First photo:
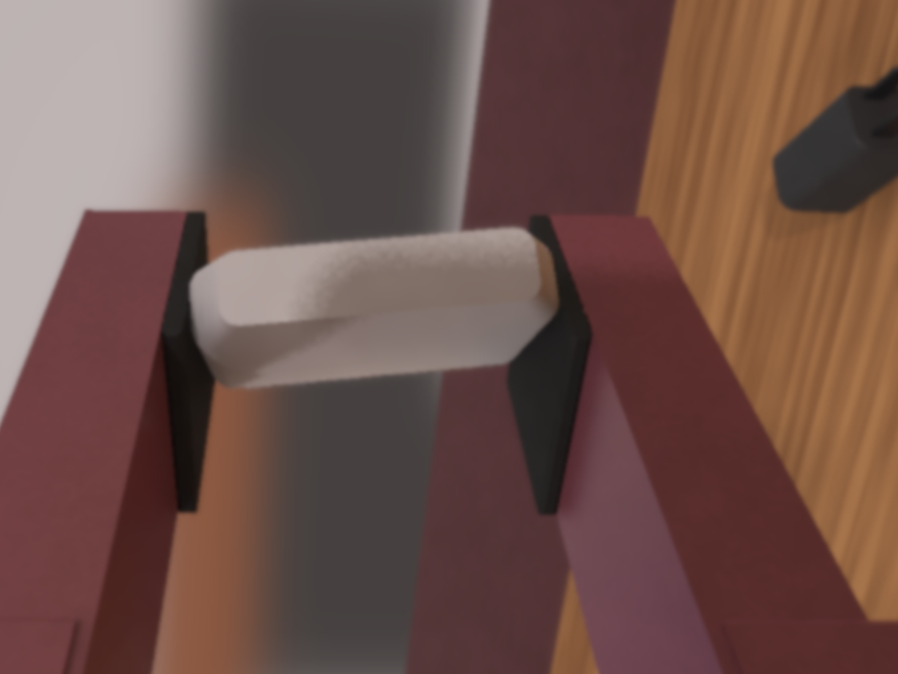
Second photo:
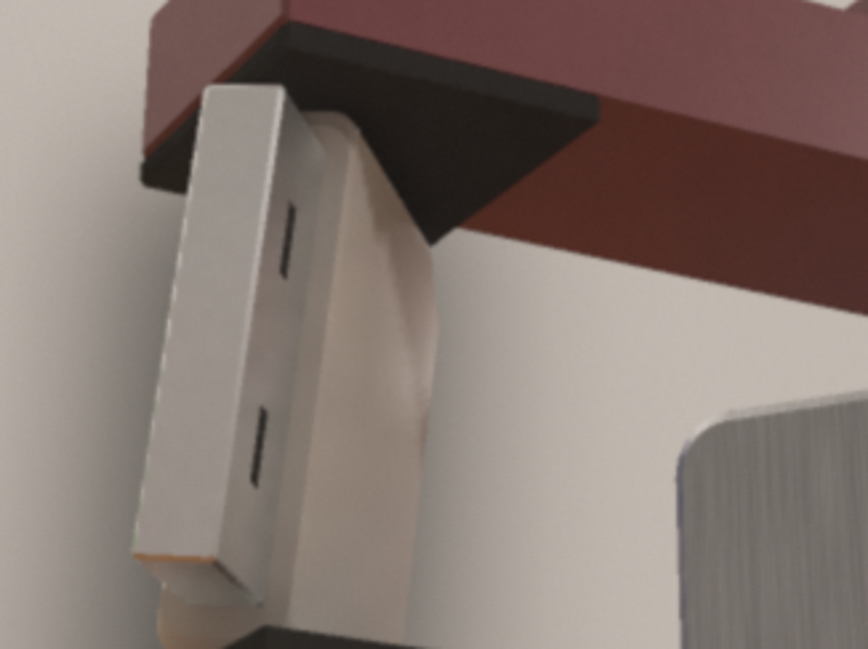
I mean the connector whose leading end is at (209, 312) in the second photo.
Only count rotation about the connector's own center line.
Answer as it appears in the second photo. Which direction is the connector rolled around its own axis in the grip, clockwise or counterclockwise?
Clockwise
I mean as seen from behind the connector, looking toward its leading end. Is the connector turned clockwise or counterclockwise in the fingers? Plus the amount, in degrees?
6° counterclockwise
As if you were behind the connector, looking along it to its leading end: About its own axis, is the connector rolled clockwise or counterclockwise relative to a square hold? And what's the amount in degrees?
6° counterclockwise
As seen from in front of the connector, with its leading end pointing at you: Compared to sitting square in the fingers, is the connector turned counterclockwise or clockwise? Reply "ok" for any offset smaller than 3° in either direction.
Clockwise
